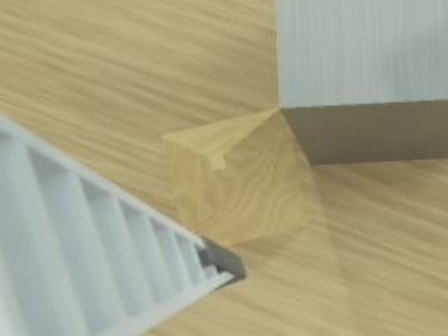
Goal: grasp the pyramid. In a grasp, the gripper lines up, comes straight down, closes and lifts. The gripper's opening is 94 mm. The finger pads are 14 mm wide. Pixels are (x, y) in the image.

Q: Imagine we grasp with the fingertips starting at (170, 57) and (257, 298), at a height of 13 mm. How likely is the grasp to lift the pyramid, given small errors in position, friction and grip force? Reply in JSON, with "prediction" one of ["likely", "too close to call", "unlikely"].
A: {"prediction": "unlikely"}
